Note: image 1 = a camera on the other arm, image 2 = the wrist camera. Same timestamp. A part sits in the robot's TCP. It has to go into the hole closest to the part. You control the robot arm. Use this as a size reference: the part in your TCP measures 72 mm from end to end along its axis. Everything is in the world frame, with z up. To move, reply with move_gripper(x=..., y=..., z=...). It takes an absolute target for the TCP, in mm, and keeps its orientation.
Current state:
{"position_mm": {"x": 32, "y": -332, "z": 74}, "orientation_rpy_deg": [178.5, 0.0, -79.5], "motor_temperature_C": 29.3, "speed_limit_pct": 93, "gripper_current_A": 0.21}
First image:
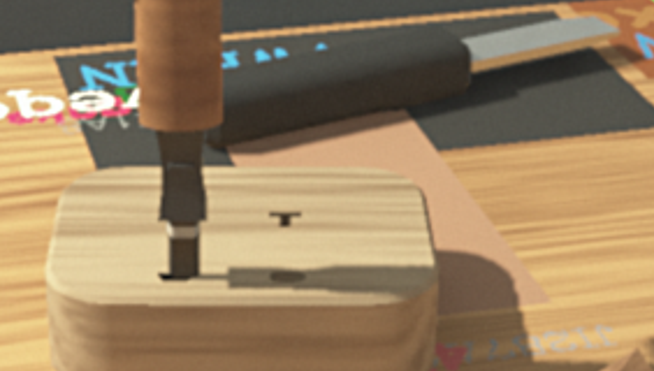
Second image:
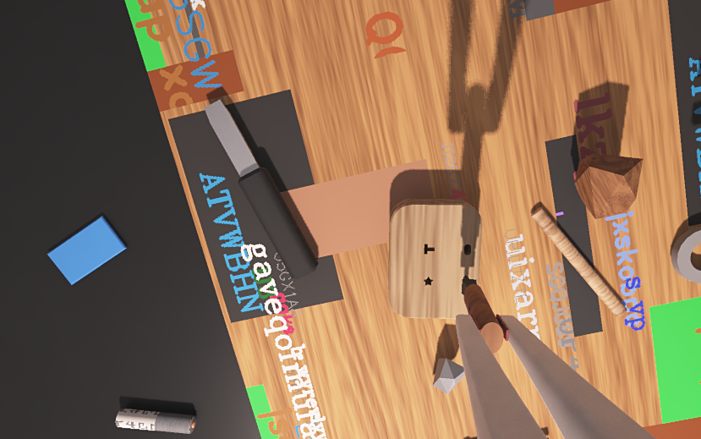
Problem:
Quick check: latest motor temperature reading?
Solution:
29.3 C
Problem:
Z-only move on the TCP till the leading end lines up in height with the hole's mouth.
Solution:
move_gripper(x=32, y=-332, z=74)
